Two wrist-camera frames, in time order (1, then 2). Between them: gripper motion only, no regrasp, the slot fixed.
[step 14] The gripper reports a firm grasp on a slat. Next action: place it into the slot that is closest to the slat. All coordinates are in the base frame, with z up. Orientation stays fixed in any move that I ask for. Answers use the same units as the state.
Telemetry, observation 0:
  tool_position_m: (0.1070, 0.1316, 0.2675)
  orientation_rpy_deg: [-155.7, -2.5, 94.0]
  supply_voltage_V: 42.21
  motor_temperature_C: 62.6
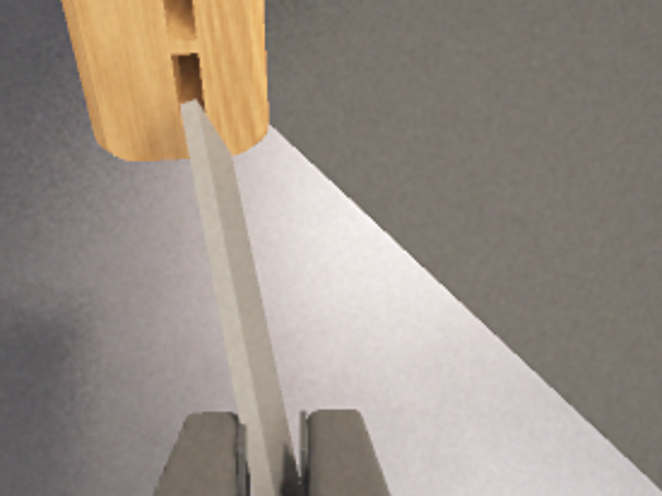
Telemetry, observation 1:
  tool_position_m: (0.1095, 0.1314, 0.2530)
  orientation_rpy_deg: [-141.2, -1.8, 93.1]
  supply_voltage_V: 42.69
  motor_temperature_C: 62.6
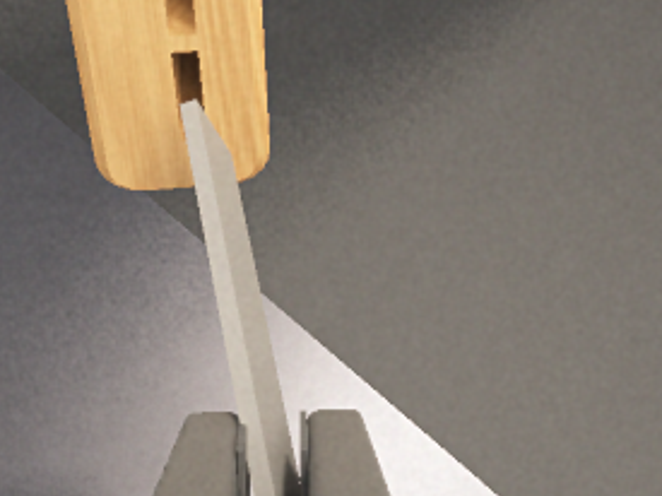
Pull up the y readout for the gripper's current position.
0.1314
